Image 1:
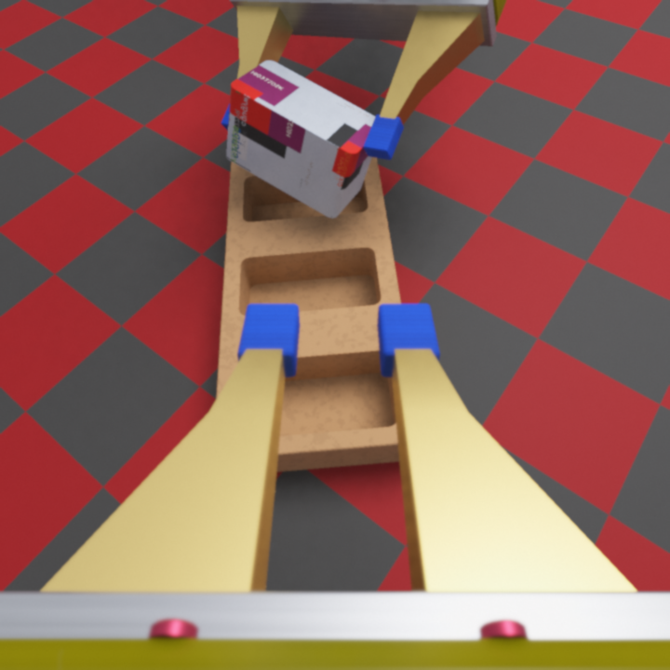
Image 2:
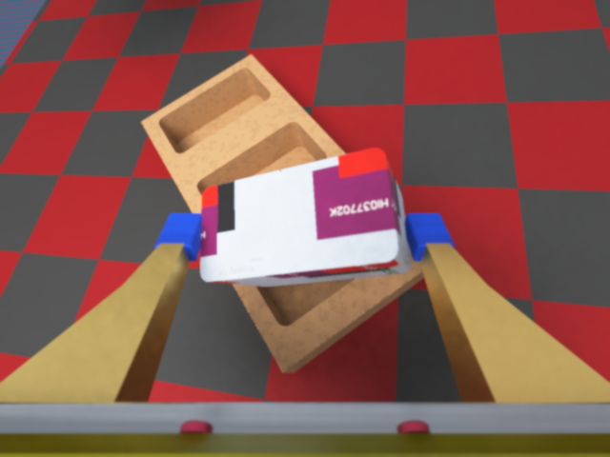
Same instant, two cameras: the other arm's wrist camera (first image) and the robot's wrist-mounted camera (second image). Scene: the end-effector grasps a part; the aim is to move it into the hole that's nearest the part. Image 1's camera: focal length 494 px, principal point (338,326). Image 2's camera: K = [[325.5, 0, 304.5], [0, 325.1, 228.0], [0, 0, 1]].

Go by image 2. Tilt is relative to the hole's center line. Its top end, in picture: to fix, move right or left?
right
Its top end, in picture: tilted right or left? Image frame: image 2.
left
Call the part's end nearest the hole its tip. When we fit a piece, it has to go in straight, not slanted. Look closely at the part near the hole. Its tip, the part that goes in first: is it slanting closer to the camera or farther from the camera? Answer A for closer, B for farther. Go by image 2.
B
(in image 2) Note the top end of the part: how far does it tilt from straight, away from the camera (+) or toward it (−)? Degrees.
-6.2°
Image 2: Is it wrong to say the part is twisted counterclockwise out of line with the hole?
Yes
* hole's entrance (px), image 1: (304,193)
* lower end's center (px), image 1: (295,172)
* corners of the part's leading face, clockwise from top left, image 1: (223,156), (260,128), (363,186), (333,220)
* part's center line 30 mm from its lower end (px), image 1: (306,116)
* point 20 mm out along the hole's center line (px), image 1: (299,161)
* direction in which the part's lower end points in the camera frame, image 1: [-0.24, 0.54, 0.81]
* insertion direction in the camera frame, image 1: [0.05, 0.52, 0.85]
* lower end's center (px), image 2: (326,240)
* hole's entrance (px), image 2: (322,254)
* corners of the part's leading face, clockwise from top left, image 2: (257,214), (400,187), (412,272), (259,287)
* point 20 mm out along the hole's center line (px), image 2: (316,237)
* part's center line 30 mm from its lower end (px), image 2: (293,223)
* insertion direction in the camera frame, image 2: [0.17, 0.40, 0.90]
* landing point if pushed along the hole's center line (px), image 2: (329,252)
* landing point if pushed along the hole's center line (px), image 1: (298,193)
